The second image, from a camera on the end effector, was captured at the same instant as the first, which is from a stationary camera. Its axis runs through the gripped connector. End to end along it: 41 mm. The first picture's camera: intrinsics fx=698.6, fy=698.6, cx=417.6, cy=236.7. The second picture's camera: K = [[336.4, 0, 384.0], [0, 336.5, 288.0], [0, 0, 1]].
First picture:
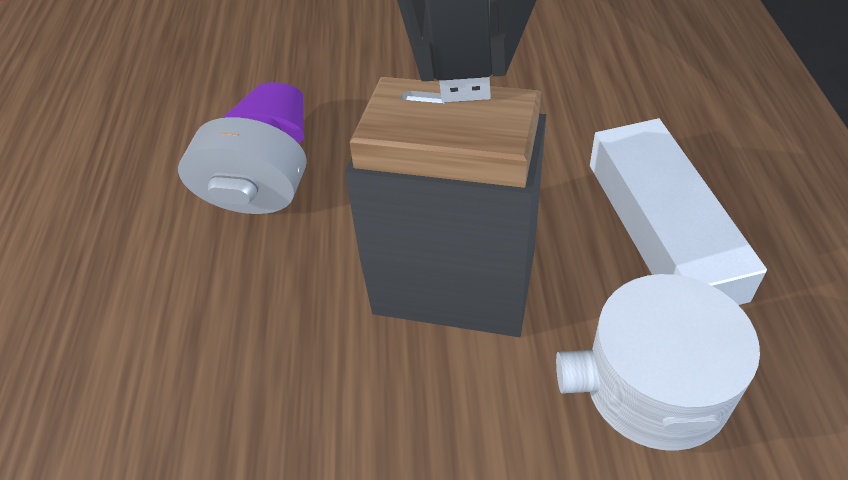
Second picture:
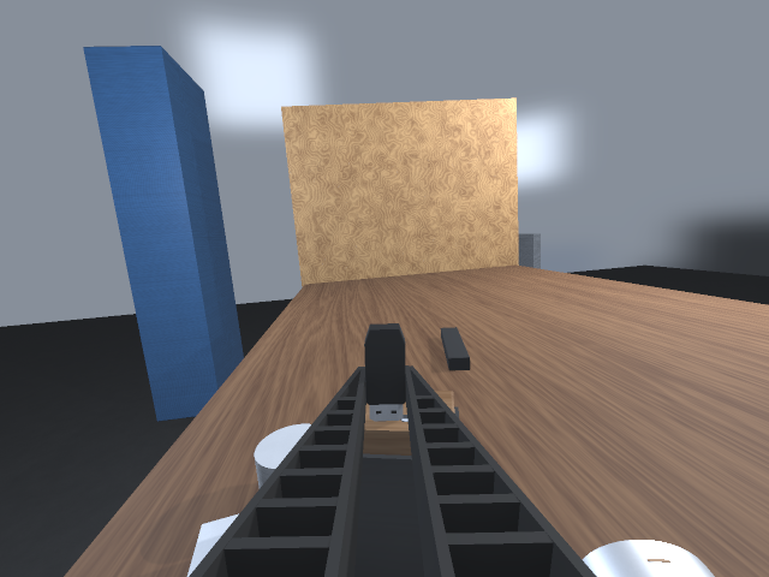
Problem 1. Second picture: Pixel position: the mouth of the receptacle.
[415, 418]

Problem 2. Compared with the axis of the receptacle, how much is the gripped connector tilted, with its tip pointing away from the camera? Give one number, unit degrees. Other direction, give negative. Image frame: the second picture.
0

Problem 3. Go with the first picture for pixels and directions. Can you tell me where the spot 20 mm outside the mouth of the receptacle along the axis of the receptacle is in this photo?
[421, 35]

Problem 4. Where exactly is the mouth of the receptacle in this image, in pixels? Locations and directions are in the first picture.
[425, 96]

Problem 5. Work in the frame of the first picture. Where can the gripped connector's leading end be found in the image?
[466, 96]

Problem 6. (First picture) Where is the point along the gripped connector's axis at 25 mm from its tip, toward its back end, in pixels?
[459, 18]

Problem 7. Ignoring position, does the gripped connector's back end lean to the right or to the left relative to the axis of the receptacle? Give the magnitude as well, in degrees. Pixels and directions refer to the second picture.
right, 4°

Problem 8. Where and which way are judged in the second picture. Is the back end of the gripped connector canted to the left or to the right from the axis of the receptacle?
right

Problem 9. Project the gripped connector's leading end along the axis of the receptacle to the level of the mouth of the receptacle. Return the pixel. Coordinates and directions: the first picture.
[466, 98]

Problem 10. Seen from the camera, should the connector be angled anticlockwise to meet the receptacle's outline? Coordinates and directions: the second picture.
No

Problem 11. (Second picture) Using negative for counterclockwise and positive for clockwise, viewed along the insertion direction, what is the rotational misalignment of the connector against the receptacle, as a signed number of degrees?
-10°

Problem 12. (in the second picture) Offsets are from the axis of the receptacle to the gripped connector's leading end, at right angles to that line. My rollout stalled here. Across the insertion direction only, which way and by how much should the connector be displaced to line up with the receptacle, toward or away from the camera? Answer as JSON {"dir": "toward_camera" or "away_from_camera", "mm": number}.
{"dir": "toward_camera", "mm": 1.1}

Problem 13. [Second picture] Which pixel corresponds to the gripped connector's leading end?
[386, 418]

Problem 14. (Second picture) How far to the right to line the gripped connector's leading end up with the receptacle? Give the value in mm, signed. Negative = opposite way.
12.0

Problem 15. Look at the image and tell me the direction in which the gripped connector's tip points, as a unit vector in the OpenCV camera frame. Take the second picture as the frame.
[0.02, 0.97, 0.22]

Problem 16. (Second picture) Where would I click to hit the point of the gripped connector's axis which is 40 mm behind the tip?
[384, 327]

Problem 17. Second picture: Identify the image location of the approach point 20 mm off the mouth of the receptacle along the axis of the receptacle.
[411, 374]

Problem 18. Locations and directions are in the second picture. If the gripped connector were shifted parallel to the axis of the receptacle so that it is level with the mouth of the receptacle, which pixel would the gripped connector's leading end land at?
[386, 419]

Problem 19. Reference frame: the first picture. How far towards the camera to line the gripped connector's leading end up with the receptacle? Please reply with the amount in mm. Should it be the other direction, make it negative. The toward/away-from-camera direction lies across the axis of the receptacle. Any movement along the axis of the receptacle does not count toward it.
-1.8

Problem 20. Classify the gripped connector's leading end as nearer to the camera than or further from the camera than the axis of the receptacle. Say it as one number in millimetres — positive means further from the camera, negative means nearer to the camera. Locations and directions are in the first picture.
-1.8
